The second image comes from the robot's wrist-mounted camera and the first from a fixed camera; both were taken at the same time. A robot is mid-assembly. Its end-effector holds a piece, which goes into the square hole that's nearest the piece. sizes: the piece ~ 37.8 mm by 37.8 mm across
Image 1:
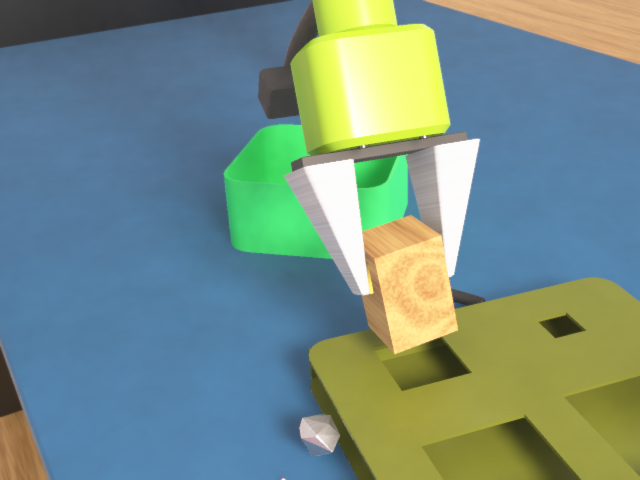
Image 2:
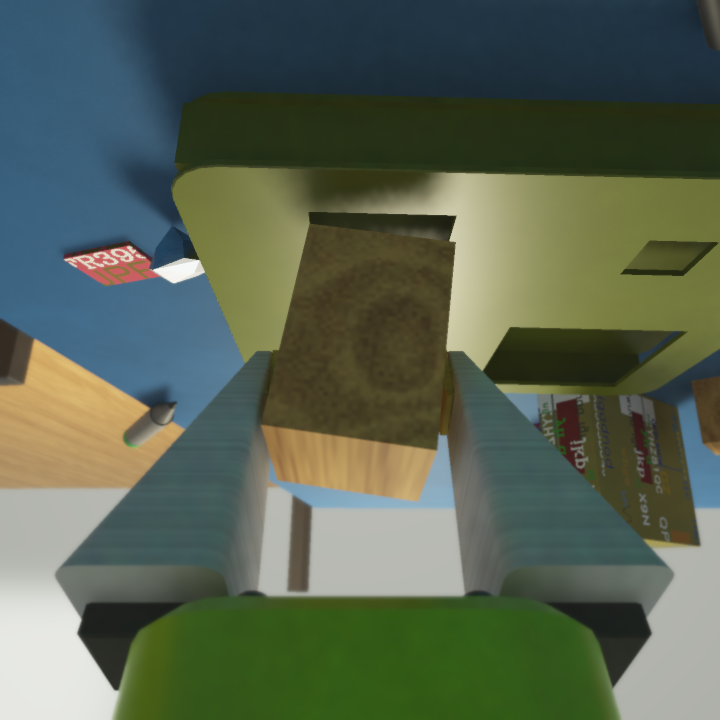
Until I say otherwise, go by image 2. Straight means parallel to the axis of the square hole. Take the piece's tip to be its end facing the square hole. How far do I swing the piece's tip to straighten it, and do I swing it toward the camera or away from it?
9°, toward the camera
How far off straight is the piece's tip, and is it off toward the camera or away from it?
9°, away from the camera
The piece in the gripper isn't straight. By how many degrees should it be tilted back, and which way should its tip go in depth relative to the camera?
9°, tip toward the camera
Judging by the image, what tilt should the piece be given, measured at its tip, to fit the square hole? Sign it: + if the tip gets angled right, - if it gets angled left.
-7°
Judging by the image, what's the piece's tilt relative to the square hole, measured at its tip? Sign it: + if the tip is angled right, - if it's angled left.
7°
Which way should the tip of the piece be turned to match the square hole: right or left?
Left
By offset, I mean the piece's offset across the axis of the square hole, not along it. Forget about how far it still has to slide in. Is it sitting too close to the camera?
Yes
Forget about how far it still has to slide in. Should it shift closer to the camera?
No
